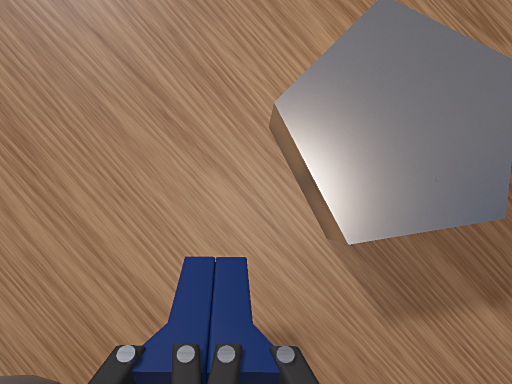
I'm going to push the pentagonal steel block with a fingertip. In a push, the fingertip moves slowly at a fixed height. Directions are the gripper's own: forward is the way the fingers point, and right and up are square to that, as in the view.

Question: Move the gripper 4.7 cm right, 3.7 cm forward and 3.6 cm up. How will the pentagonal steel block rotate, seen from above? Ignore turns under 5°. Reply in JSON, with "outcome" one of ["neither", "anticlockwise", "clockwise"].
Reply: {"outcome": "clockwise"}

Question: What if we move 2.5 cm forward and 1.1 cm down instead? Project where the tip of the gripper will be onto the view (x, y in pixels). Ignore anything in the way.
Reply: (222, 240)

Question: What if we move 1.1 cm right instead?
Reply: (249, 276)
